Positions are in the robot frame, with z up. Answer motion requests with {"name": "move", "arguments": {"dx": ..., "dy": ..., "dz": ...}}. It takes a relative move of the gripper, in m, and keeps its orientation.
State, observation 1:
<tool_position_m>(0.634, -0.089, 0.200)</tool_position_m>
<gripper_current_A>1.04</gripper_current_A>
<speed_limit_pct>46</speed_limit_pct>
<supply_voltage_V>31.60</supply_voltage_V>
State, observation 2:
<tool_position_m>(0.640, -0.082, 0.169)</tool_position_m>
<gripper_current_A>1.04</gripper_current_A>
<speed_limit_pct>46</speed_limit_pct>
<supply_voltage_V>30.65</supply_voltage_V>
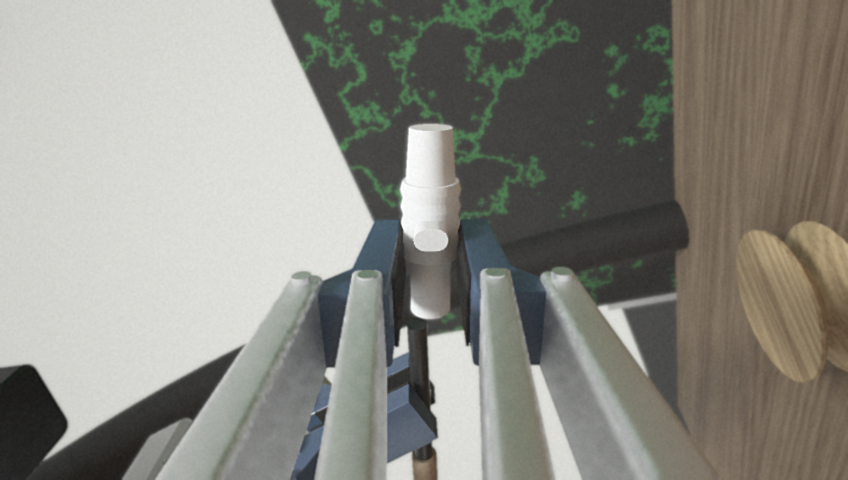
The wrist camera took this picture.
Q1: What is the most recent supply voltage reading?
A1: 30.65 V

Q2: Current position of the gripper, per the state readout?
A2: (0.640, -0.082, 0.169)

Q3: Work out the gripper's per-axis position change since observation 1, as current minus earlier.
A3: (0.006, 0.007, -0.031)

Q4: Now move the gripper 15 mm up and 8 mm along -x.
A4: {"name": "move", "arguments": {"dx": -0.008, "dy": 0.000, "dz": 0.015}}
